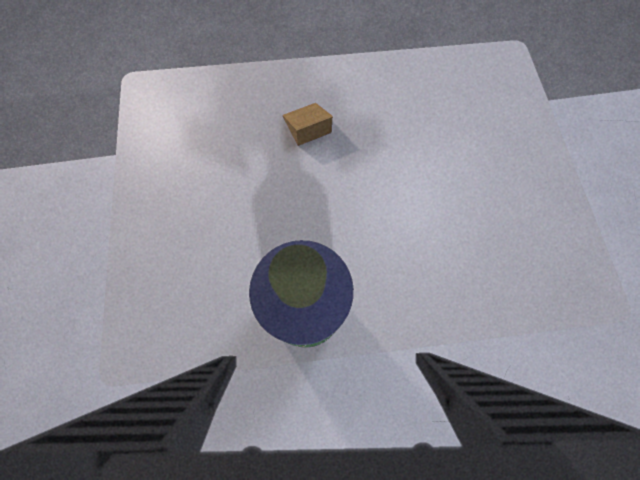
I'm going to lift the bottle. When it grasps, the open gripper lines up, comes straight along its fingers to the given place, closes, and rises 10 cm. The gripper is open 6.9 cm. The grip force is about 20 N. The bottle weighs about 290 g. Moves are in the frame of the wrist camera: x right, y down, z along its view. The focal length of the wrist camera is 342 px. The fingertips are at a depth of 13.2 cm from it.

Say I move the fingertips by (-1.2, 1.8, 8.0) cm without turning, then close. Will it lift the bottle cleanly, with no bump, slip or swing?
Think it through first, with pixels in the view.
Open fingertips: (249, 345) and (360, 343)
Their height above the table: 9.9 cm
Way in: clear.
The fingers overlap it by 0.5 cm from their tips.
They meet a corner or a slope.
That's too steep for friction to hold.
Answer: No

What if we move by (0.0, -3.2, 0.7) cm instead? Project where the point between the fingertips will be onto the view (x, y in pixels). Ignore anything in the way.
(326, 275)

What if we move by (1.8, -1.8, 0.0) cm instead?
(373, 311)
